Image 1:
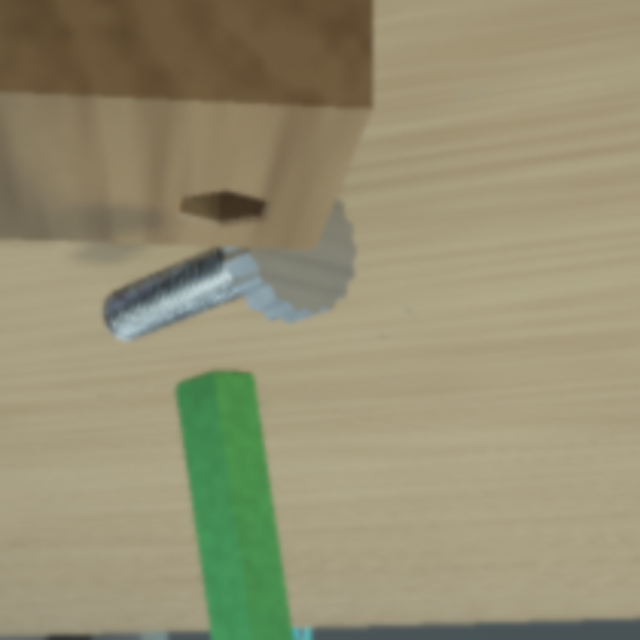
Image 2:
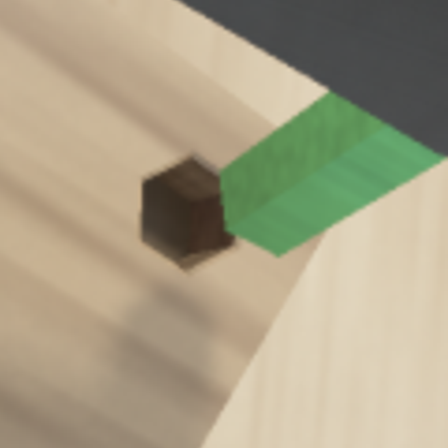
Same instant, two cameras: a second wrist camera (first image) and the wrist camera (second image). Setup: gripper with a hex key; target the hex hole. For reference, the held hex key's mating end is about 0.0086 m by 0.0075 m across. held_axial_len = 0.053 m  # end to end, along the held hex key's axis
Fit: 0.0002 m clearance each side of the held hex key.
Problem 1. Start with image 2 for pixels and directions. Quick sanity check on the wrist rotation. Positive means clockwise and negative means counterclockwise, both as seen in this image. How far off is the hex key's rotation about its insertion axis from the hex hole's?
-6°
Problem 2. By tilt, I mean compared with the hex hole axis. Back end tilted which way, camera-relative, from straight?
Away from the camera.
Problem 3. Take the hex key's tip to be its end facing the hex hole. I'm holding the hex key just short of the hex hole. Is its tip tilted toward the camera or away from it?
Toward the camera.
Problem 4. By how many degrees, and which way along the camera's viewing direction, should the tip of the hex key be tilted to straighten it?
3° away from the camera
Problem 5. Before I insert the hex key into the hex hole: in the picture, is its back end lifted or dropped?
Lifted
